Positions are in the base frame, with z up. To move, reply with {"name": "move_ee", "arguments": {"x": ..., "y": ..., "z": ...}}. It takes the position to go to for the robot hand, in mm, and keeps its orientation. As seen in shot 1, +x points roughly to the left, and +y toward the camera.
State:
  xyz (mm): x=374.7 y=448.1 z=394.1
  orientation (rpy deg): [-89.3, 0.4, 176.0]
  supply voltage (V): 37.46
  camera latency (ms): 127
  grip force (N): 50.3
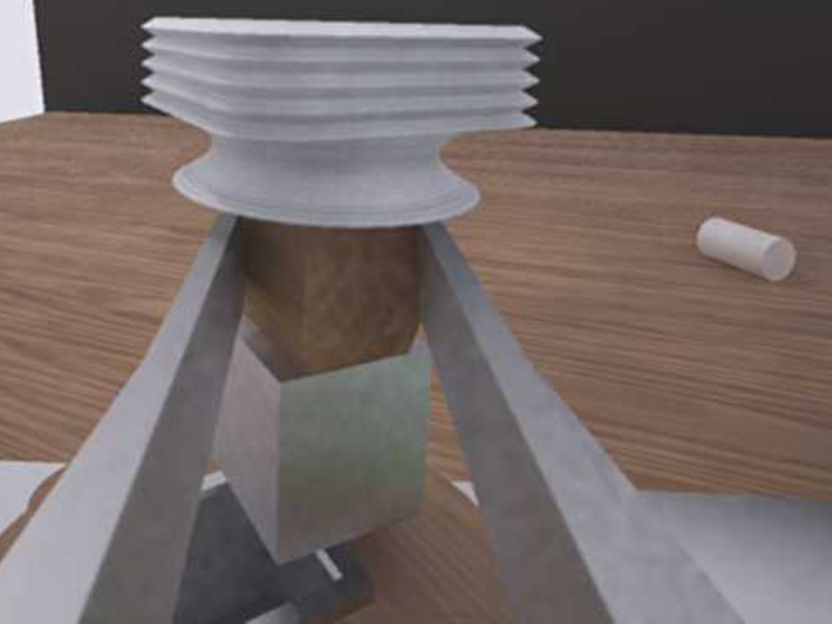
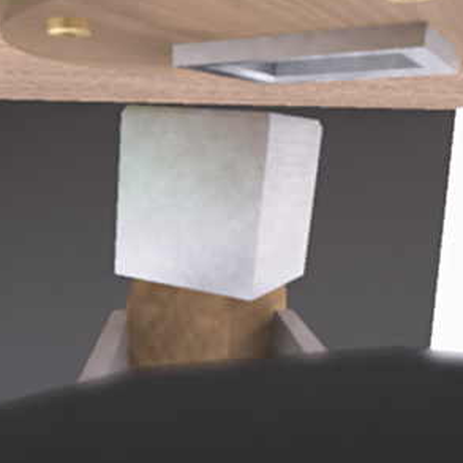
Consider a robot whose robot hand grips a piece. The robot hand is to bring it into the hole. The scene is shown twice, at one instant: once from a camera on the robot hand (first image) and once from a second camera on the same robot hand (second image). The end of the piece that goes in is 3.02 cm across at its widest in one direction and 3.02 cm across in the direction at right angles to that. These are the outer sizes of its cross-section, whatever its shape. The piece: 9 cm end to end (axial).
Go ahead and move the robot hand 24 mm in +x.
{"name": "move_ee", "arguments": {"x": 398.7, "y": 448.1, "z": 394.1}}
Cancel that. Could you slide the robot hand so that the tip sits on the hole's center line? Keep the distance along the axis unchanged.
{"name": "move_ee", "arguments": {"x": 392.6, "y": 453.8, "z": 394.1}}
